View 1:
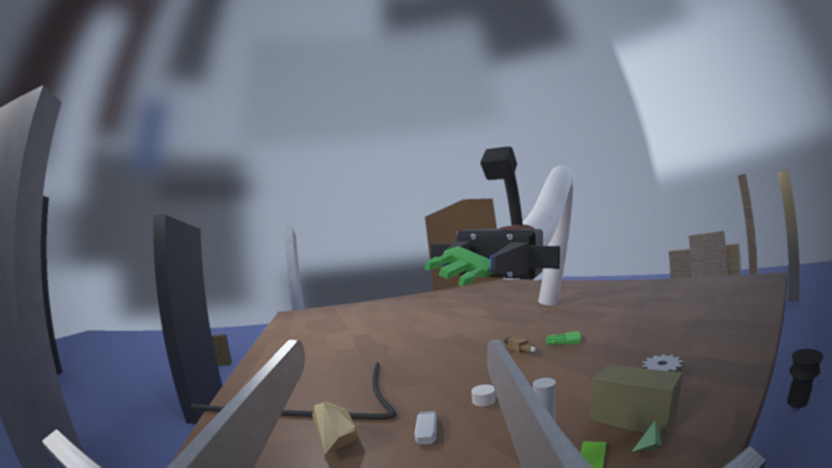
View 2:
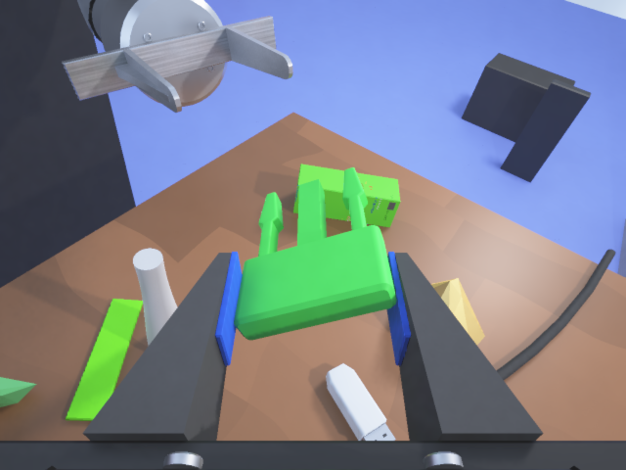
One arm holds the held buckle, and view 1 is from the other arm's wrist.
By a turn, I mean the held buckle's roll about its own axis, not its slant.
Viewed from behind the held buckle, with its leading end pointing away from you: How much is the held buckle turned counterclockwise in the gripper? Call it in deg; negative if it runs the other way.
20
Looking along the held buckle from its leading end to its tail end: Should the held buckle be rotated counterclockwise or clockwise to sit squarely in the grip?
Counterclockwise
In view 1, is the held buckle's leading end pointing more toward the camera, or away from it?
Toward
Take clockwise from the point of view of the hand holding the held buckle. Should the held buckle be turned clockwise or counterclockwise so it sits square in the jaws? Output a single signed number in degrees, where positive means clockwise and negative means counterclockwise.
20
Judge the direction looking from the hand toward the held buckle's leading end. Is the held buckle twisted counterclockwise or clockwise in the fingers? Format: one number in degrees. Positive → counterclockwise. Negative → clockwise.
20
